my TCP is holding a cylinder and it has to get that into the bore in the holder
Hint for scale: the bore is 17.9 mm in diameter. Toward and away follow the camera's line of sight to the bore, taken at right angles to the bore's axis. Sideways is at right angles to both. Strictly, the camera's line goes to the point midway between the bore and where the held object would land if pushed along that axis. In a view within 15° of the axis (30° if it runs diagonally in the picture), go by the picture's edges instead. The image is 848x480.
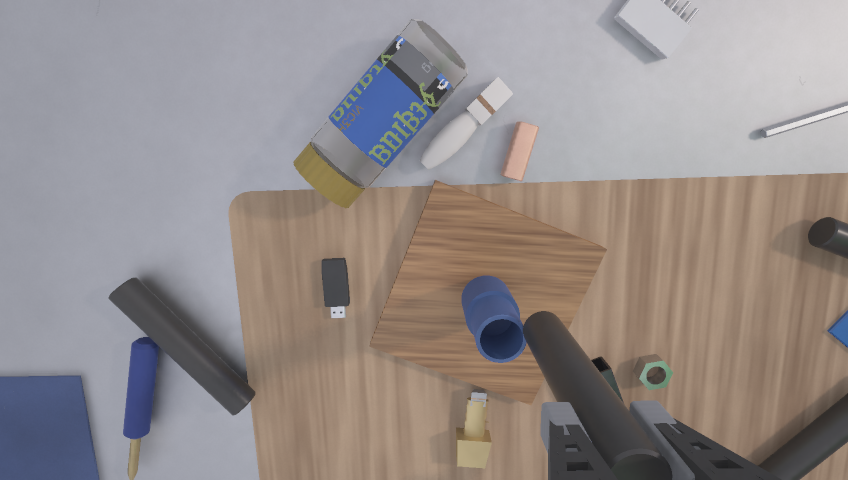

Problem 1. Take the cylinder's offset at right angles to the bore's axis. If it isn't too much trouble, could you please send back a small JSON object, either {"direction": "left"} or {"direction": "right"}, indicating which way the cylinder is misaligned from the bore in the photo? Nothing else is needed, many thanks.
{"direction": "right"}
